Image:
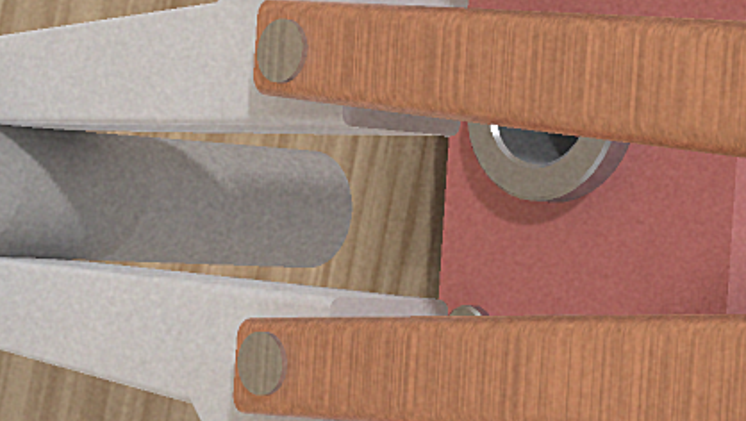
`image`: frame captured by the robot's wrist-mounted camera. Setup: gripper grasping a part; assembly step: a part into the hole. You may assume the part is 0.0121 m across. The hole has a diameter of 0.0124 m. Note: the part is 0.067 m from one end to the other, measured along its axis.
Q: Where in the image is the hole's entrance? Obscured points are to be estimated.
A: (537, 107)

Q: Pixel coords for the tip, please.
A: (316, 209)

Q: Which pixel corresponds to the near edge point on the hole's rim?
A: (584, 110)

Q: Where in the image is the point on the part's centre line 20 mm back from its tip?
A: (166, 200)

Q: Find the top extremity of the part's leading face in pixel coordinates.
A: (321, 161)

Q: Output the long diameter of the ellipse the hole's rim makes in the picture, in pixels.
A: 114 px

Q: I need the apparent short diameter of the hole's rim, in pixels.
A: 90 px

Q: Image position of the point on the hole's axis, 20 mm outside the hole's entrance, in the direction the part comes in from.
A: (409, 93)

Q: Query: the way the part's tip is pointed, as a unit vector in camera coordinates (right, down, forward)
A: [0.83, 0.04, 0.55]

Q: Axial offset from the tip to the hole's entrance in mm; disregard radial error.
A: 27.9 mm

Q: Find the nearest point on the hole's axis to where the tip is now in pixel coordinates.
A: (355, 86)

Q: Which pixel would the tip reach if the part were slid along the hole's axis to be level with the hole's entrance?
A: (498, 220)

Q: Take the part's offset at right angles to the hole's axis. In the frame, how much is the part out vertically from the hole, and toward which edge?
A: 12.8 mm, toward the bottom edge

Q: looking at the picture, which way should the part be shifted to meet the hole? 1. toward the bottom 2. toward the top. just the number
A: 2

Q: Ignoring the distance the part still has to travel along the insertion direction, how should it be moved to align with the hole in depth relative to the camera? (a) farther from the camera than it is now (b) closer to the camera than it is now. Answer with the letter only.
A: b

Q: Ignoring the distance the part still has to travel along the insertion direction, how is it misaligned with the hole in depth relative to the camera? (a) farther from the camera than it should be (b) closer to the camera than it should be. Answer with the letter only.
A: a

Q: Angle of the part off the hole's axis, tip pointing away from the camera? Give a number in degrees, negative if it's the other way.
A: 0
